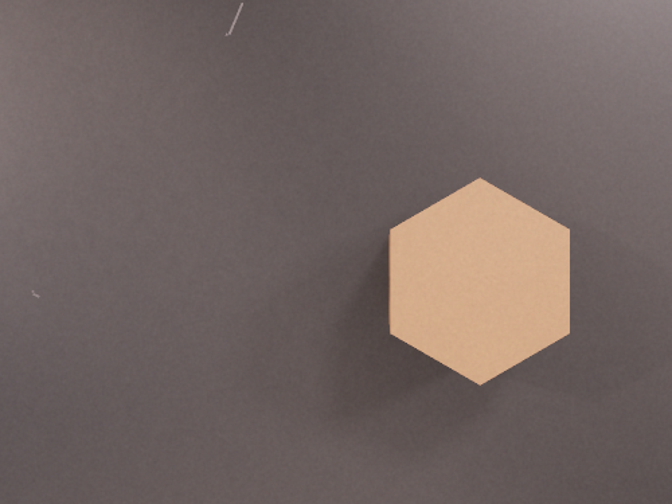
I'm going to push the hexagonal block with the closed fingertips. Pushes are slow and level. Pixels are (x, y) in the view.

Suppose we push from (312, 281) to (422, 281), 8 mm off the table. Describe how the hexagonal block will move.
It slides along with almost no turn.
